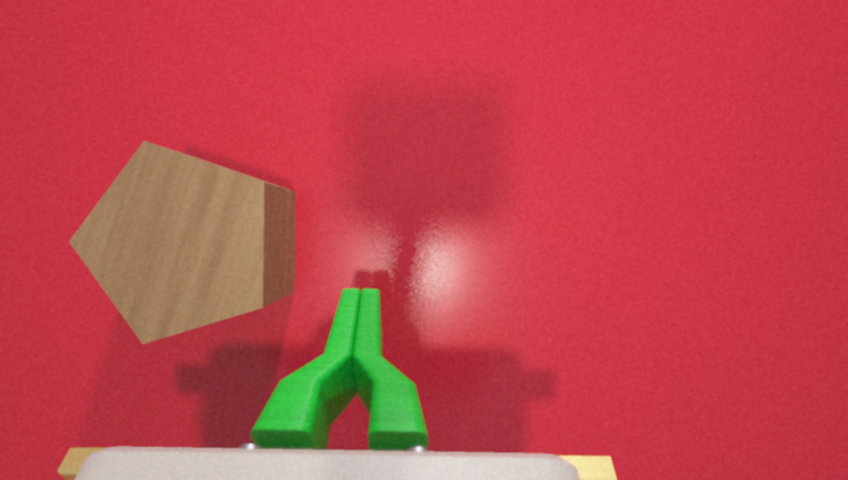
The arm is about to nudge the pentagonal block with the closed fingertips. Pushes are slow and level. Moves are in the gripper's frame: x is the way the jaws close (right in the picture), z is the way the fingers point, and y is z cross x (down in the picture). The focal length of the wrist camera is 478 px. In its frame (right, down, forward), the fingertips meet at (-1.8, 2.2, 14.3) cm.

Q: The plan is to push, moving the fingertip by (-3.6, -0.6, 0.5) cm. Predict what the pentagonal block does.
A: It slides, and turns clockwise by about 10° (seen from above).

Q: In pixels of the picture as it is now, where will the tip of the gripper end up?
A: (241, 282)

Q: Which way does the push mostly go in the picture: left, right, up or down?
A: left

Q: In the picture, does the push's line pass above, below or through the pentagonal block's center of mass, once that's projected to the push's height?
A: Below it
